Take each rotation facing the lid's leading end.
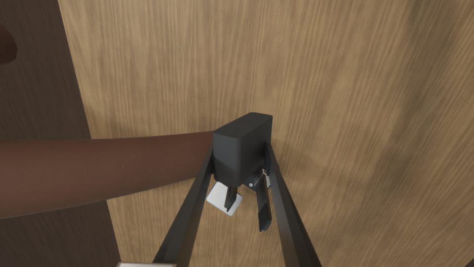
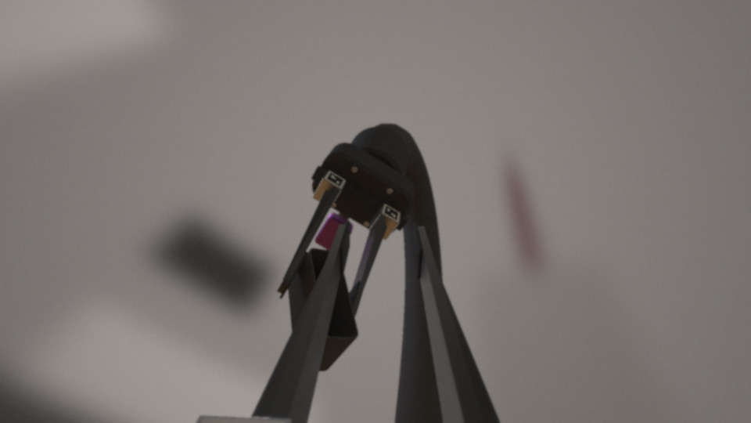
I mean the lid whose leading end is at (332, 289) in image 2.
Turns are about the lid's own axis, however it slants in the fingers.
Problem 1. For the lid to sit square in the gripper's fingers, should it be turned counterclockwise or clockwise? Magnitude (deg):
Clockwise, 28°
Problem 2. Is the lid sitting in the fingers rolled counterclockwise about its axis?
Yes
